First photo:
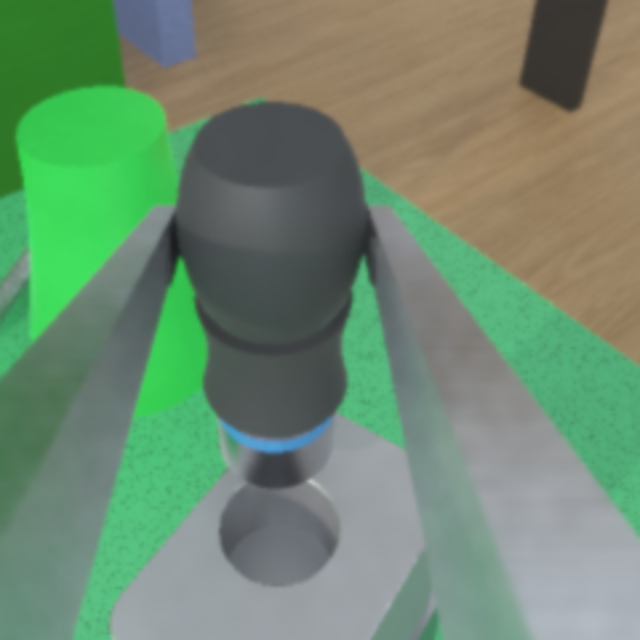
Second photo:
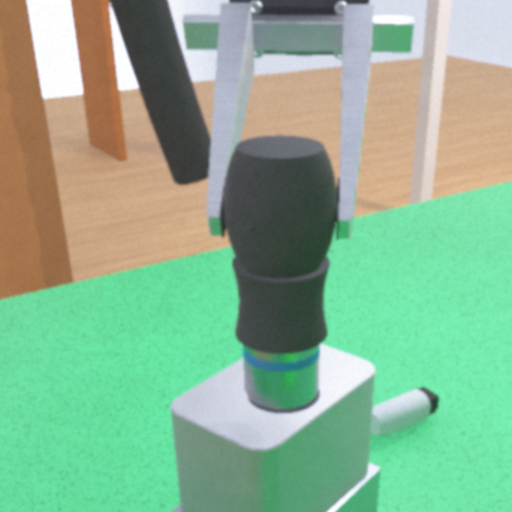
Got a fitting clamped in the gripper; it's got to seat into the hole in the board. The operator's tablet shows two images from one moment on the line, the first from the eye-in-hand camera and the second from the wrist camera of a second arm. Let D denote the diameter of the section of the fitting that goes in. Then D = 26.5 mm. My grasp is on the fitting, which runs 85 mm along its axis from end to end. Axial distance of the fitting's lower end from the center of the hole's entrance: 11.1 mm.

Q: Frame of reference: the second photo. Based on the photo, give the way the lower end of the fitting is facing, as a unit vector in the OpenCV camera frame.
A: [-0.01, 0.85, 0.52]

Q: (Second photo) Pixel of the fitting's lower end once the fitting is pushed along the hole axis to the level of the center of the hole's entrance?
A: (281, 415)

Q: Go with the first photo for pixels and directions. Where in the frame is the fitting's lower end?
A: (276, 441)

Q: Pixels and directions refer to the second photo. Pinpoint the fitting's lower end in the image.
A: (281, 389)

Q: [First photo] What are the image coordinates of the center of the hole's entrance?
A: (278, 525)

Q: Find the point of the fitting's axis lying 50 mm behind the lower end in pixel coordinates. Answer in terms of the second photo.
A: (280, 257)

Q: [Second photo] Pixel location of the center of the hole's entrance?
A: (283, 392)

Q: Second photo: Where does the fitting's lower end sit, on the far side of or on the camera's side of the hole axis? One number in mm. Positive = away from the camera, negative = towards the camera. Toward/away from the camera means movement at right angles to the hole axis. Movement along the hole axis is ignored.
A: -15.0

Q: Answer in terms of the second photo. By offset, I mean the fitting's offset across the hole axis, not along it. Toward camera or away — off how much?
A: 15.0 mm toward the camera.

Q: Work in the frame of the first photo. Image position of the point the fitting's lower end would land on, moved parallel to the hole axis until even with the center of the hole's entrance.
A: (277, 468)

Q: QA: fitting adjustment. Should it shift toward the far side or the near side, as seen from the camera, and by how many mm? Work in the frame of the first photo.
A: Near side, 15.0 mm

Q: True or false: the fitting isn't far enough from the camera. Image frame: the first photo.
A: False
